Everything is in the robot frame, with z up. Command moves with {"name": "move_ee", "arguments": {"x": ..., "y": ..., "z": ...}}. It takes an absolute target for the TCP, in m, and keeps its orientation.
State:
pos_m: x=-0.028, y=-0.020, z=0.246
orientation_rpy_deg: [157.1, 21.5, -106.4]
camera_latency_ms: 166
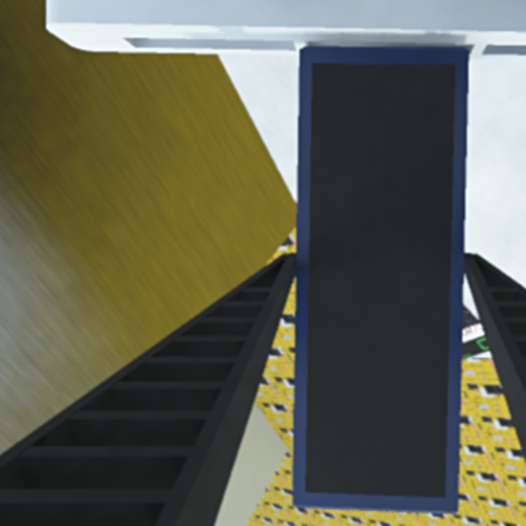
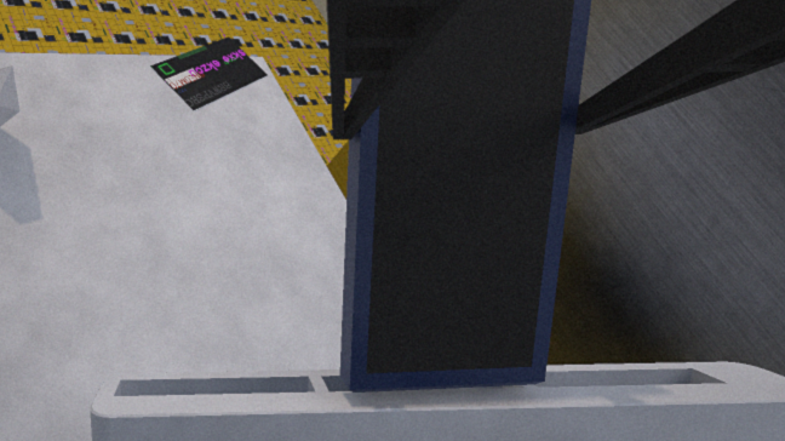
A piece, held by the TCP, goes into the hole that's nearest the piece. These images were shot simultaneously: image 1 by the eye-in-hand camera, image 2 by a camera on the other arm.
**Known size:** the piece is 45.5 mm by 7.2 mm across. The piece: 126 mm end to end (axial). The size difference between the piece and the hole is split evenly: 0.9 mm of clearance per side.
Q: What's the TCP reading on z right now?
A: 0.246 m
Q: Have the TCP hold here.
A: {"name": "move_ee", "arguments": {"x": -0.028, "y": -0.020, "z": 0.246}}
